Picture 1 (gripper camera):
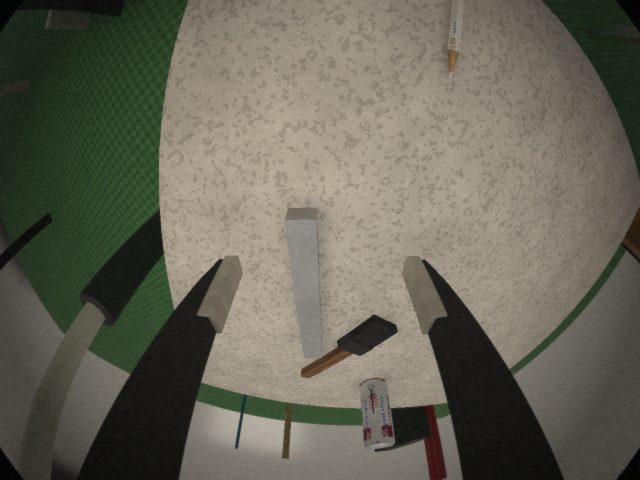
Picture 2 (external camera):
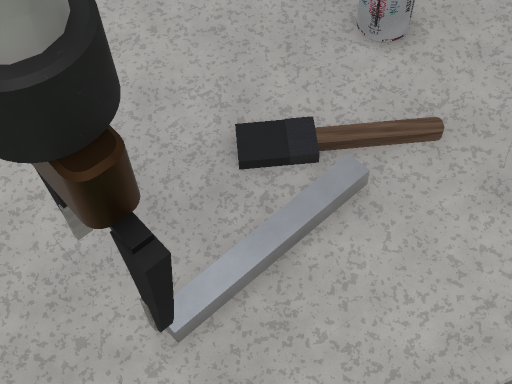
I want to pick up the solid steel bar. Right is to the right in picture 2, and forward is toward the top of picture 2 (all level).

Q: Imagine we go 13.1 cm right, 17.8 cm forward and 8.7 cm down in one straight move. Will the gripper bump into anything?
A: Yes
